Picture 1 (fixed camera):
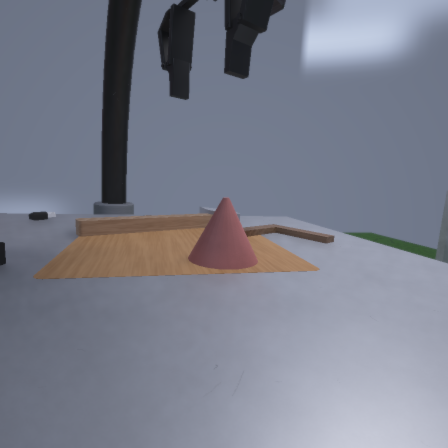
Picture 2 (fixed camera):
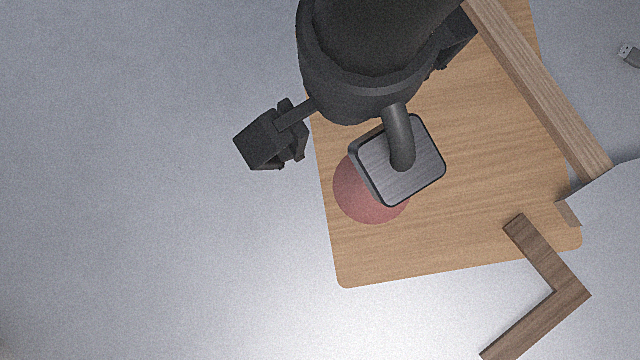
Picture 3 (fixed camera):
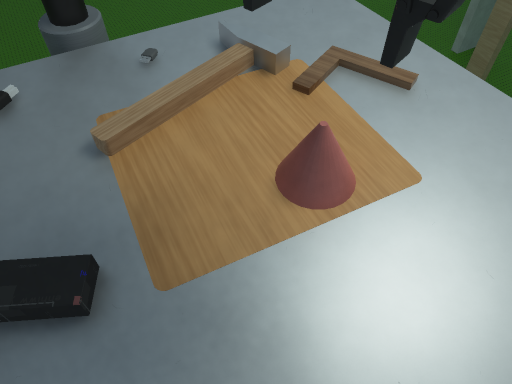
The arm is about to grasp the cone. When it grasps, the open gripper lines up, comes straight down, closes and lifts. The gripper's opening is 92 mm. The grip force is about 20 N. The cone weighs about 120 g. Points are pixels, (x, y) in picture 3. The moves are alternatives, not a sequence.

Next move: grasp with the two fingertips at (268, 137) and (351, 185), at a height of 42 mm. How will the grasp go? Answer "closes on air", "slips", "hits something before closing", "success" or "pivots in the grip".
slips

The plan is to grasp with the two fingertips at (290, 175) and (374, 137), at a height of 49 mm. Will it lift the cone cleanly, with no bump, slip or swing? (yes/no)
no
